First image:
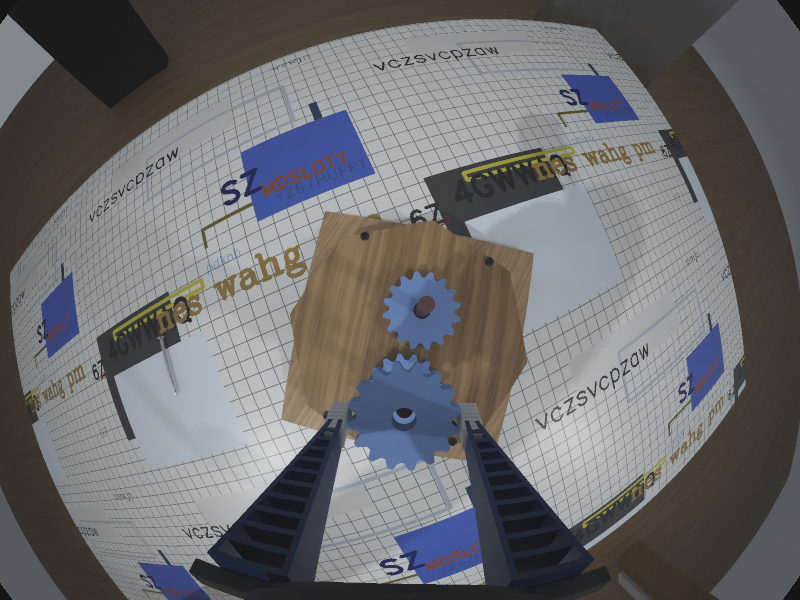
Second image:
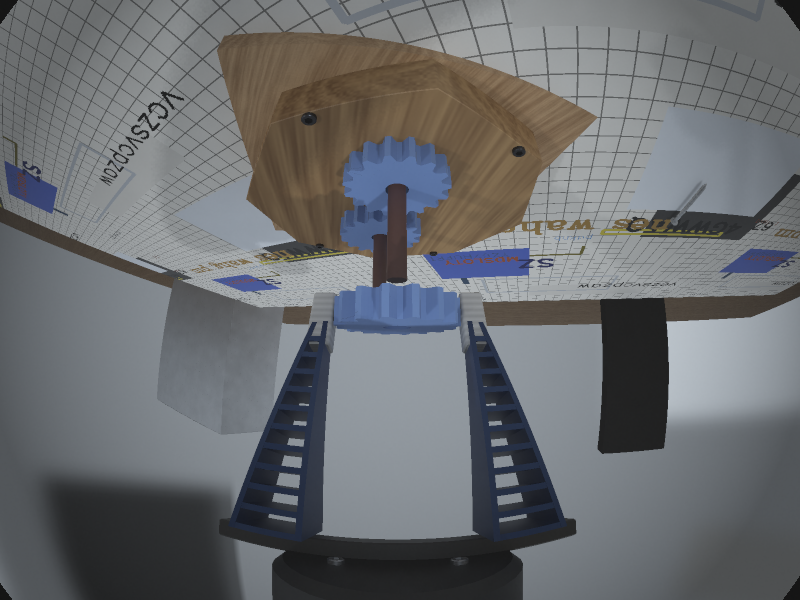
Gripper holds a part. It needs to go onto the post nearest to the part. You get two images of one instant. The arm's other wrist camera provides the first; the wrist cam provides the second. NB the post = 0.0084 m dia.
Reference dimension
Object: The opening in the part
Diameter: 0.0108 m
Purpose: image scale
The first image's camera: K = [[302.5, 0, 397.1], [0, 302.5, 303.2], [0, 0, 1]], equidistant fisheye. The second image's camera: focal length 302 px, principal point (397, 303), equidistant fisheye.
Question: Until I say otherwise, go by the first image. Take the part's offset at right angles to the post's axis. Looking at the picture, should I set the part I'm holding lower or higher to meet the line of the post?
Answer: lower

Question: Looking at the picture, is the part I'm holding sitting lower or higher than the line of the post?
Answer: higher
